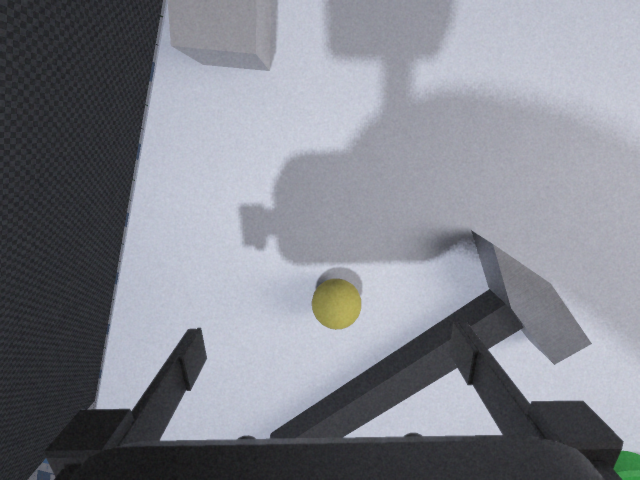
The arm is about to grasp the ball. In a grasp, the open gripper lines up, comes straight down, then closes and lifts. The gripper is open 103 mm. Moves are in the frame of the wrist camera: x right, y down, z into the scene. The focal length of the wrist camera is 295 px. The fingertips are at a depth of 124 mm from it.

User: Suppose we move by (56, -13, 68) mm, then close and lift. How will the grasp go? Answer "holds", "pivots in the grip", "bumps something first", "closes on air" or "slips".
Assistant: bumps something first
